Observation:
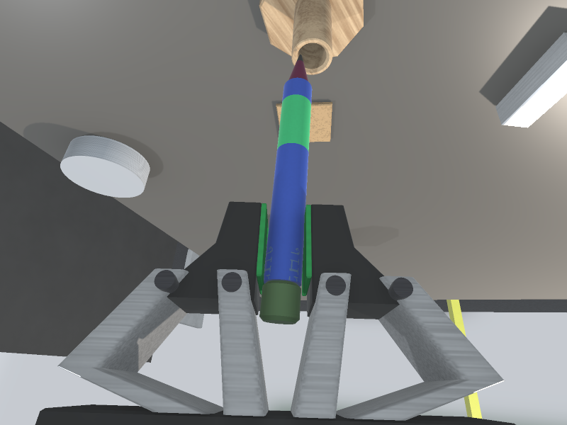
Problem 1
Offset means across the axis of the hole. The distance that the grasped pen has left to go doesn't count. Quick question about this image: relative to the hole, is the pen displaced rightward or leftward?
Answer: It's displaced leftward.

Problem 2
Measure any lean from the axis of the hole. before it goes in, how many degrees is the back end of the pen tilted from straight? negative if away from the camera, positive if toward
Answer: -2°

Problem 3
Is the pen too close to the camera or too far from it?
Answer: Too close
